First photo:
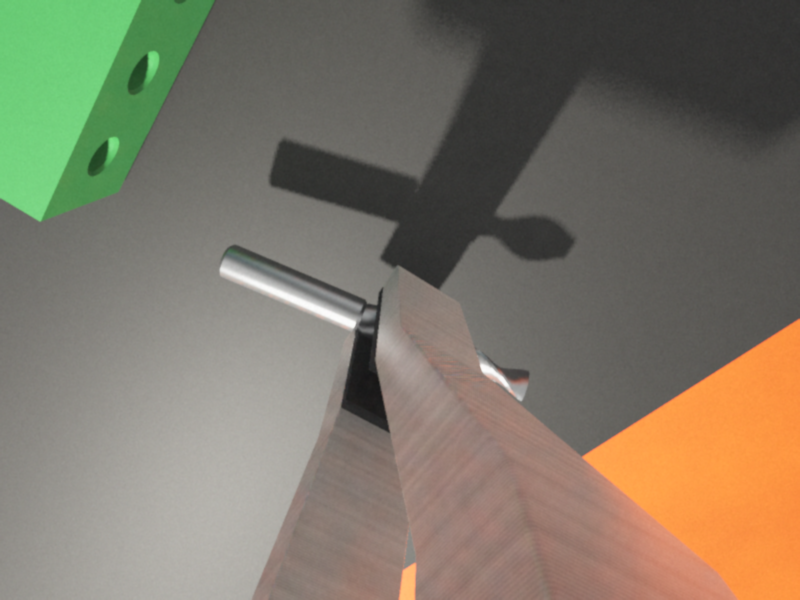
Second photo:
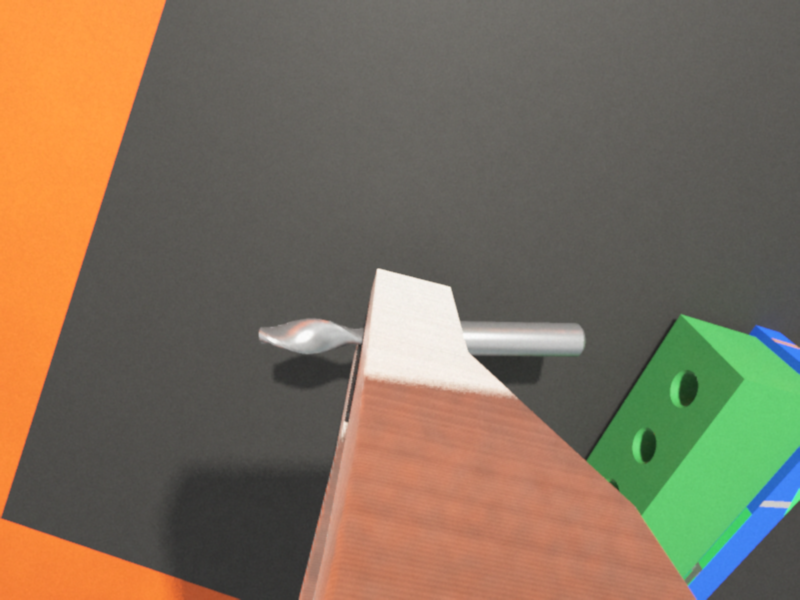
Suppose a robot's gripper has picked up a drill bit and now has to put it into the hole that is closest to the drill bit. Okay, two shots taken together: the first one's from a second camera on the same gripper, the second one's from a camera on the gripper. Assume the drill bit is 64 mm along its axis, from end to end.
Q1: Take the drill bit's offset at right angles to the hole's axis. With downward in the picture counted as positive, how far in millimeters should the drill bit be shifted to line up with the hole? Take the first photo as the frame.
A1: -3.8 mm

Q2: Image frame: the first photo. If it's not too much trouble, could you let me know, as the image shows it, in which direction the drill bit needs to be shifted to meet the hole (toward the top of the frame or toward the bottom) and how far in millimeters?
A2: Toward the top of the frame, 3.8 mm

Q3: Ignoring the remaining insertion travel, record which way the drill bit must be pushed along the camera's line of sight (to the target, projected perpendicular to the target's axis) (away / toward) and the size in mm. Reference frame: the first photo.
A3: Toward, 1.8 mm

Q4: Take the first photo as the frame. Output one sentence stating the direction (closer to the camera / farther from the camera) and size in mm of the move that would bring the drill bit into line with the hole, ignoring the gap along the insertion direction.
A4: Move it 1.8 mm closer to the camera.

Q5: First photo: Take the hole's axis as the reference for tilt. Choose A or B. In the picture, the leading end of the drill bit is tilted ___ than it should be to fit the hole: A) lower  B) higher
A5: A

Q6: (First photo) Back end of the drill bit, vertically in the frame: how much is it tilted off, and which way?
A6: 10°, up

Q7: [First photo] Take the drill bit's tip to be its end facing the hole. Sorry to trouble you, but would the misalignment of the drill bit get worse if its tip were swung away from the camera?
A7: Yes
